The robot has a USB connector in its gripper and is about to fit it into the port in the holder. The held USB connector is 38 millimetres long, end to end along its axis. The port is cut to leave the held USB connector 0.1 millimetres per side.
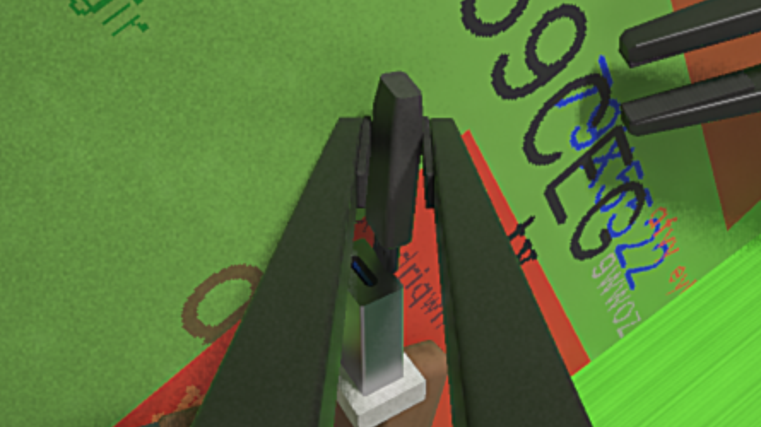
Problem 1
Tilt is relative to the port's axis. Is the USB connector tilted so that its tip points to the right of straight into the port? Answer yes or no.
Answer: no
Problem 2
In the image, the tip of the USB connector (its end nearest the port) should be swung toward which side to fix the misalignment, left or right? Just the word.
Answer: right
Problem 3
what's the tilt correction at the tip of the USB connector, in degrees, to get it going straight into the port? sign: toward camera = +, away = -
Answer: -2°
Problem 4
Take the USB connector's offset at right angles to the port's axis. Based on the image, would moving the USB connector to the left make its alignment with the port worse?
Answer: No
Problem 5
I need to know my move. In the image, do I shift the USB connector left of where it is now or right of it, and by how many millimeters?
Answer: Left of it, 4.3 mm
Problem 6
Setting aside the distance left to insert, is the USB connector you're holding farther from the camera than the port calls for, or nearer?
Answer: Farther
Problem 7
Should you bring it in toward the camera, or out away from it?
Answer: In toward the camera
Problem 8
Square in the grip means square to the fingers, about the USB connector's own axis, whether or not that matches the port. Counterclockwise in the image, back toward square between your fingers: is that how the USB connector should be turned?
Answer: No
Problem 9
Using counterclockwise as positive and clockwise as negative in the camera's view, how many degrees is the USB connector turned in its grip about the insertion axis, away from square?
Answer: +24°
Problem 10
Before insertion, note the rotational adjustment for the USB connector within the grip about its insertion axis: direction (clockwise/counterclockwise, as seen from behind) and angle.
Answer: Clockwise, 24°
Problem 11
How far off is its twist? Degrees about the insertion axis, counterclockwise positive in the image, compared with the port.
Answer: -8
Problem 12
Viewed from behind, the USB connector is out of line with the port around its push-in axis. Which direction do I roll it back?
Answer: Counterclockwise
